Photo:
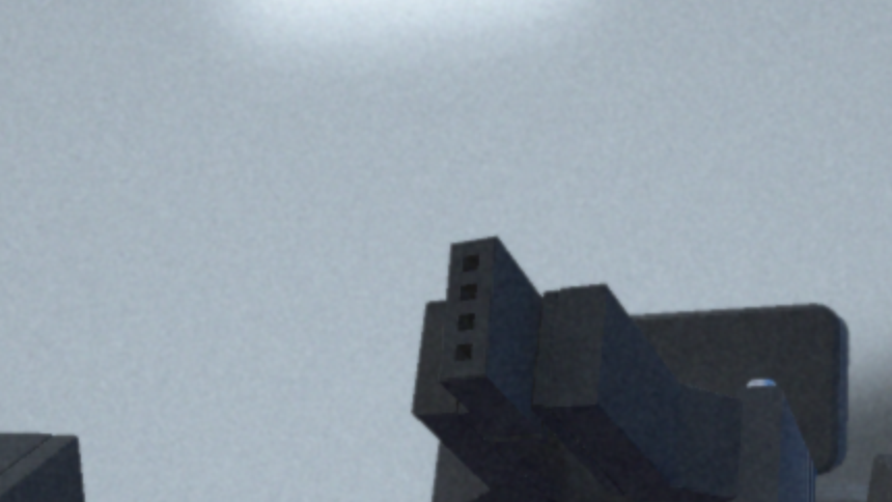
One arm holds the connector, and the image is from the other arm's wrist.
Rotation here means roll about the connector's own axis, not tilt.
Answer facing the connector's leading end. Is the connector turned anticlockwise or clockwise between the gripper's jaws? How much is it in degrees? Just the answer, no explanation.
Anticlockwise, 3°
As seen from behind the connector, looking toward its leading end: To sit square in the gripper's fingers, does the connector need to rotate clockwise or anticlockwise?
Anticlockwise
